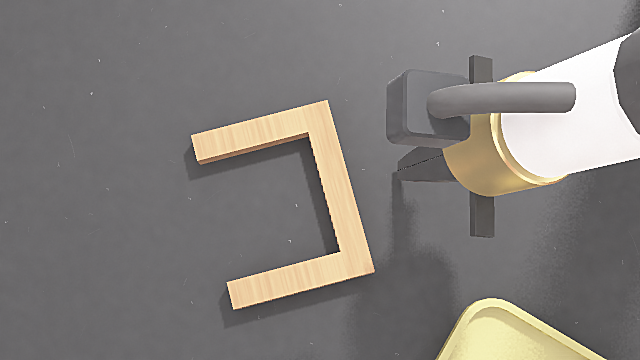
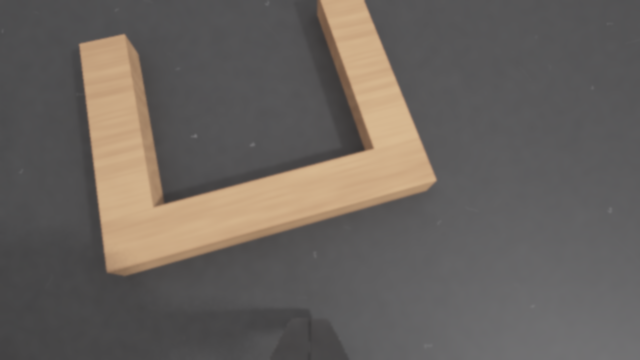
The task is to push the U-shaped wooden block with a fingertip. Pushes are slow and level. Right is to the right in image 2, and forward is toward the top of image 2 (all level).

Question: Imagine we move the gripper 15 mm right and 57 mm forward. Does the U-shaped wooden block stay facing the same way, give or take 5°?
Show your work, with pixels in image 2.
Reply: The push goes from [309, 323] to [348, 169].
In image 2, it goes mostly up.
The center of mass is at [258, 142].
The push's line passes right of the center of mass.
Pushing up, right of the center of mass, turns it counterclockwise.
Answer: No
